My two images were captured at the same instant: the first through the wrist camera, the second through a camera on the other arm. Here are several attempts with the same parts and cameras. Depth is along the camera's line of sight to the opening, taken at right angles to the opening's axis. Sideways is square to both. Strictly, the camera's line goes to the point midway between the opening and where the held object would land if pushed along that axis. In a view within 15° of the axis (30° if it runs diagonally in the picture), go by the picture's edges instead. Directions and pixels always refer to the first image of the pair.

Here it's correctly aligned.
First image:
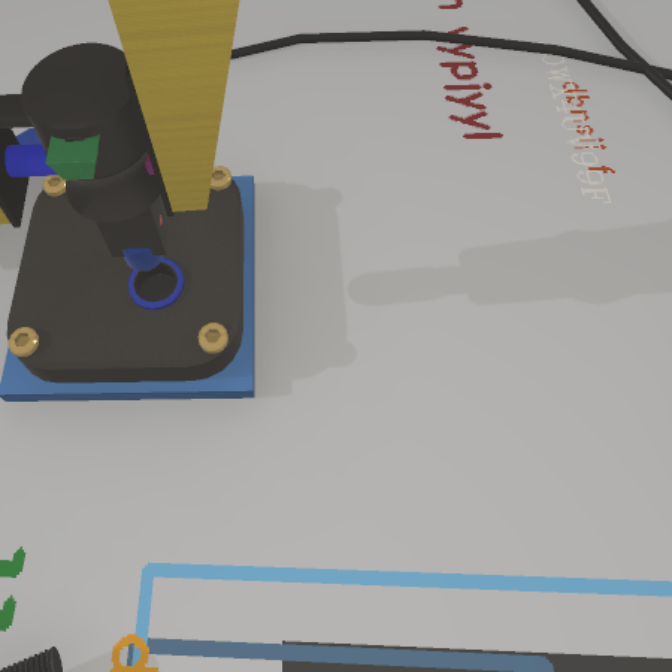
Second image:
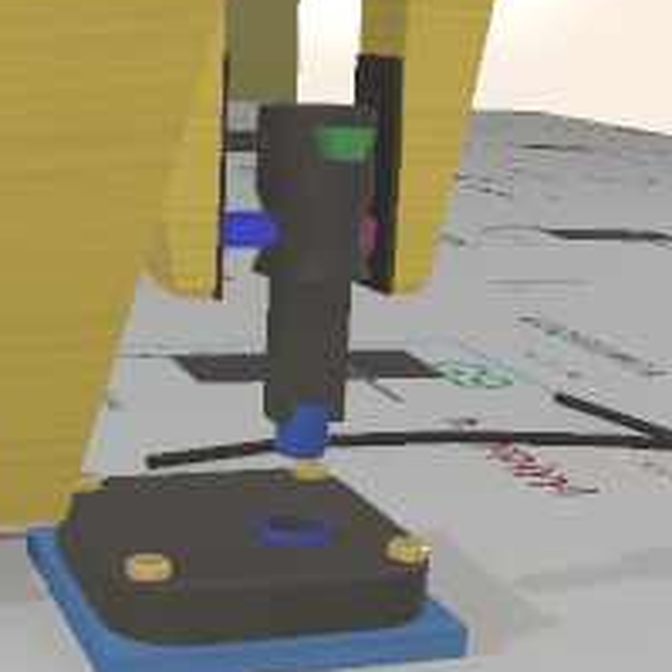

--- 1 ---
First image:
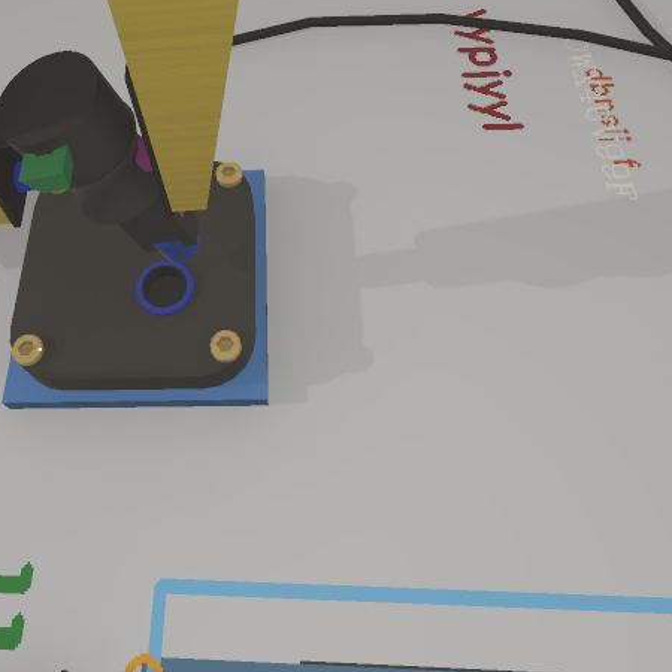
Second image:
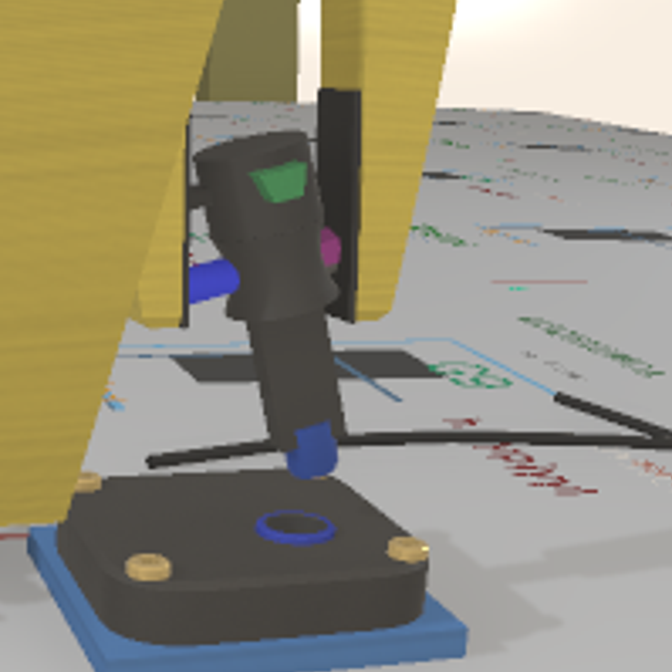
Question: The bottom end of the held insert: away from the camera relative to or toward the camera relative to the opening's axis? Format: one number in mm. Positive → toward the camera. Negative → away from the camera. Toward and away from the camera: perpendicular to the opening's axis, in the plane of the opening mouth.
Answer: -3.4
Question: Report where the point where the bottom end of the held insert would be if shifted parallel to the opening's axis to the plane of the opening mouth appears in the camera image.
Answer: (187, 261)

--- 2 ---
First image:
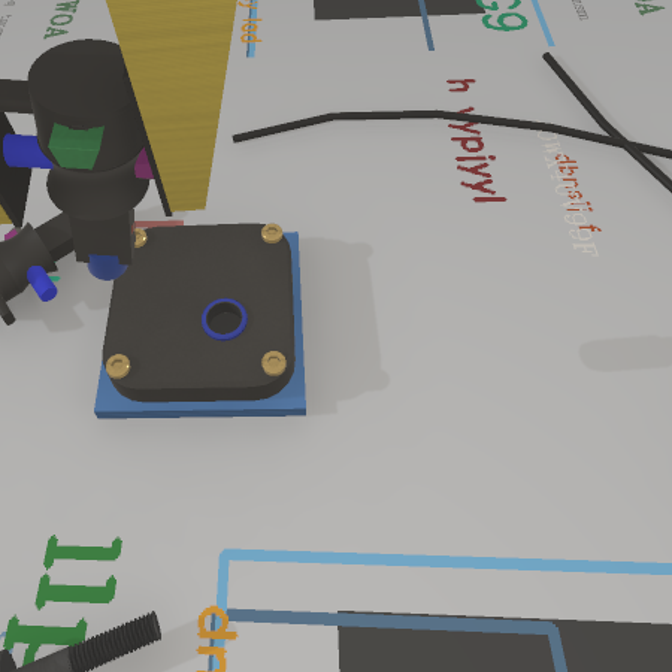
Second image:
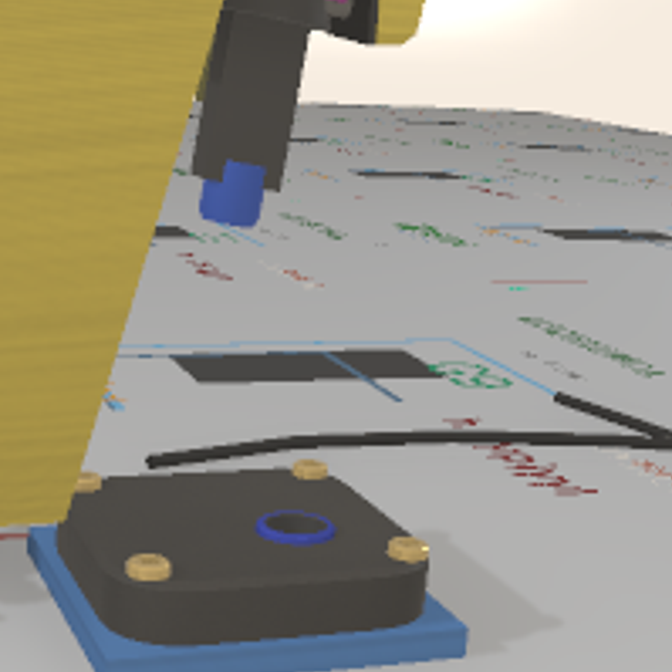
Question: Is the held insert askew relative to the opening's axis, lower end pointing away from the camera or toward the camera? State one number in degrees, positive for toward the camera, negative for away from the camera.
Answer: -3
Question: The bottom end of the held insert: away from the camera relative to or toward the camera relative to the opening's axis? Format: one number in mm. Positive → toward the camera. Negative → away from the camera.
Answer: 8.3
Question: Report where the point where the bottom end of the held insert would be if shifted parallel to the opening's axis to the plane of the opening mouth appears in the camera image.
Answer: (150, 371)
